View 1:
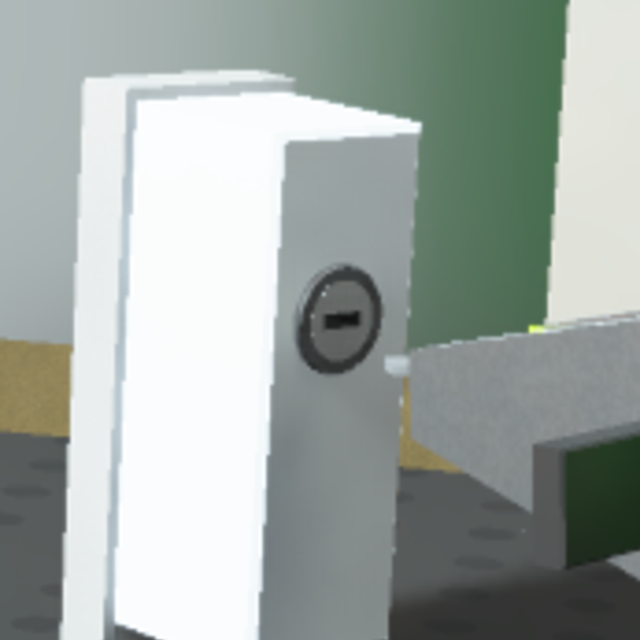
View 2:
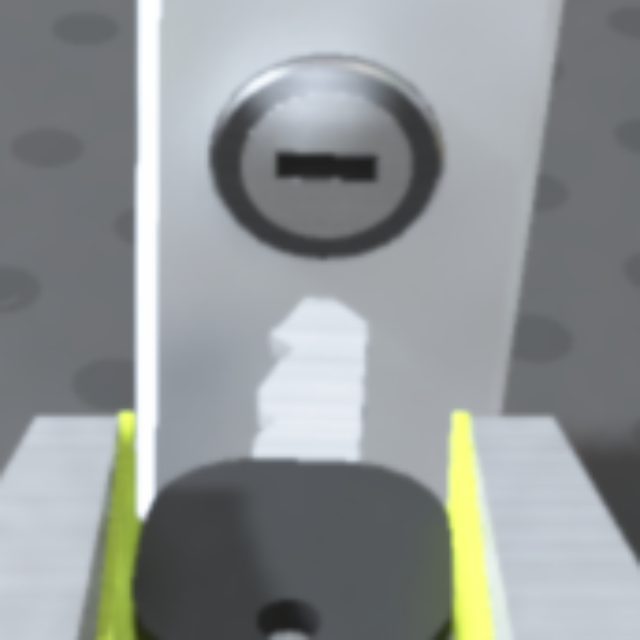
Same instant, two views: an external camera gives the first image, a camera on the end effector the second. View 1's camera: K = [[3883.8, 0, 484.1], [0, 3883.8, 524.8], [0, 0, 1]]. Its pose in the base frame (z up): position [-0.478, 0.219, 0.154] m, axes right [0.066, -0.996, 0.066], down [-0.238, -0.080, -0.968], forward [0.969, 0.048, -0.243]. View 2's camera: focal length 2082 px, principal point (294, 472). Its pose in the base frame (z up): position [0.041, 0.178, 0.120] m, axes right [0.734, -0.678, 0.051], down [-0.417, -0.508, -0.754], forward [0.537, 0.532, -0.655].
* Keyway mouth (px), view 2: (326, 166)
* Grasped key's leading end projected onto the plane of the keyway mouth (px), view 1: (338, 347)

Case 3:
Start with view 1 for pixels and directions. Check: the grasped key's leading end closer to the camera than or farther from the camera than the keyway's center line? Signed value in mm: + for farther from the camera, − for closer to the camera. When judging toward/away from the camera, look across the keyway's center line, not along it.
0.9
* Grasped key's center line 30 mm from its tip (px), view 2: (295, 569)
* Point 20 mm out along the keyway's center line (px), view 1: (424, 343)
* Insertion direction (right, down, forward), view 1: [-0.68, -0.22, 0.70]
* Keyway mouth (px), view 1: (341, 320)
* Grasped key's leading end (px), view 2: (319, 309)

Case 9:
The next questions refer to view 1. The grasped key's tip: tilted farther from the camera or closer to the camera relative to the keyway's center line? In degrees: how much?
Farther, 4°

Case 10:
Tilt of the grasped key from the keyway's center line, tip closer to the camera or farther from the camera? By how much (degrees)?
Farther, 4°
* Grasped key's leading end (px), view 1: (389, 362)
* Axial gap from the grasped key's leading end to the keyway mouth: 12.6 mm
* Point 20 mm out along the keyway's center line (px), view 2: (328, 320)
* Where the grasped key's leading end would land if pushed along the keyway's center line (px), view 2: (318, 214)
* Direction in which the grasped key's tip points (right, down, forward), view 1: [-0.64, -0.18, 0.74]

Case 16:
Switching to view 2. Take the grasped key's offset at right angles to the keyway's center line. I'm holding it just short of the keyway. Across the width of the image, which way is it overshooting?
To the left.

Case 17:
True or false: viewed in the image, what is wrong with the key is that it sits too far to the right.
False

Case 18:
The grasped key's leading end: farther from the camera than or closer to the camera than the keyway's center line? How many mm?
Farther, 4.5 mm

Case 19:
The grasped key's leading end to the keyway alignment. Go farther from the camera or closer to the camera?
Closer
